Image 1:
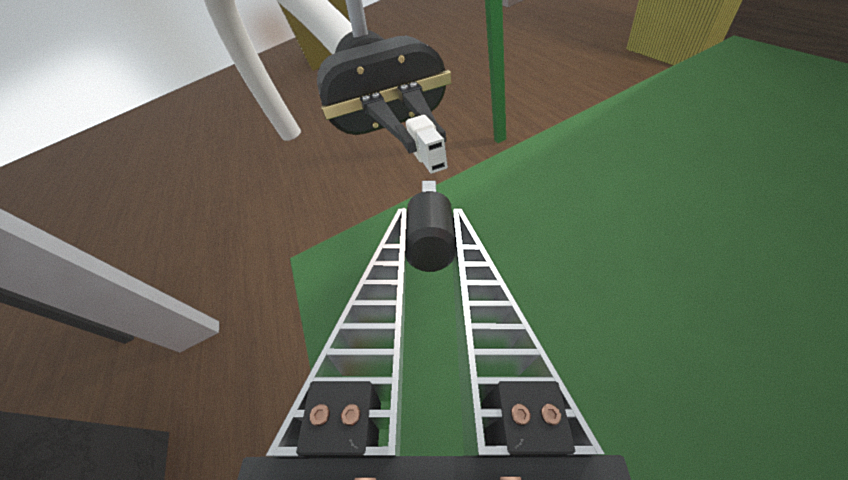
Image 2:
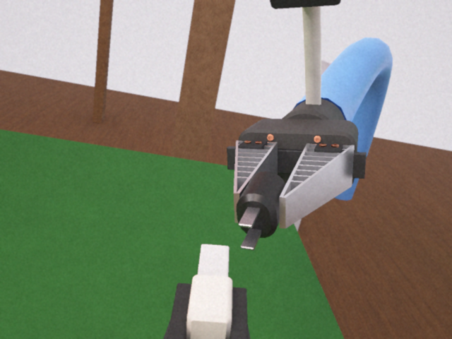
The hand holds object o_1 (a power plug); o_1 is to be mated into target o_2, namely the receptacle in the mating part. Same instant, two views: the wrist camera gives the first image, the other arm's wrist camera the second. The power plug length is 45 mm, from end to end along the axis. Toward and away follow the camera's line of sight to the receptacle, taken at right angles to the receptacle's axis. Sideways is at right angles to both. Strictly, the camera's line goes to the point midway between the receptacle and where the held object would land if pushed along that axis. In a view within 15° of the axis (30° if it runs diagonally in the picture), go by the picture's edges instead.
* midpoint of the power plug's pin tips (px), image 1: (428, 192)
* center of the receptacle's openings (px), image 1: (436, 156)
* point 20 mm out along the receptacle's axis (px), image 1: (450, 173)
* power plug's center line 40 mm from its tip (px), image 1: (430, 247)
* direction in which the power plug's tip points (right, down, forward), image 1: [-0.01, -0.69, 0.72]
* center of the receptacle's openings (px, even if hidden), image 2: (213, 263)
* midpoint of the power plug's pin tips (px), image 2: (246, 237)
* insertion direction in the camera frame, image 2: [-0.03, 0.48, -0.87]
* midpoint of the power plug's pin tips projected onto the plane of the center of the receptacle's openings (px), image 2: (247, 274)
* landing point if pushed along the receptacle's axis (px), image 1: (415, 171)
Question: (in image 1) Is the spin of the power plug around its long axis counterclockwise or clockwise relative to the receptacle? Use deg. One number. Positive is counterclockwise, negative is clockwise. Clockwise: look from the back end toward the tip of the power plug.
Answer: -10
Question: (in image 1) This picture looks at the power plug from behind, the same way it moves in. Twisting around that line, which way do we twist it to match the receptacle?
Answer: Counterclockwise.
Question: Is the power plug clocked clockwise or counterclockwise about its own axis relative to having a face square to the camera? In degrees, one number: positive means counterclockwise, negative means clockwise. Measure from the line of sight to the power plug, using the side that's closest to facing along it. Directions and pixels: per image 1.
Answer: -3
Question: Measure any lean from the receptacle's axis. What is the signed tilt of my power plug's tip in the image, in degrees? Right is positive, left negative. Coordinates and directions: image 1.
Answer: 16°
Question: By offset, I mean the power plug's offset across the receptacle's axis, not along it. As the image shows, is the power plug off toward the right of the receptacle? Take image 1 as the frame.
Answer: No
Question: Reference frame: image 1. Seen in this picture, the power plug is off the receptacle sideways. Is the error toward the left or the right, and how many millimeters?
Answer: Toward the left, 15 mm
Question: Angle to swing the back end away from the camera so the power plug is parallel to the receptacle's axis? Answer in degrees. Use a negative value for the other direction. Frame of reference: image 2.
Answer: -1
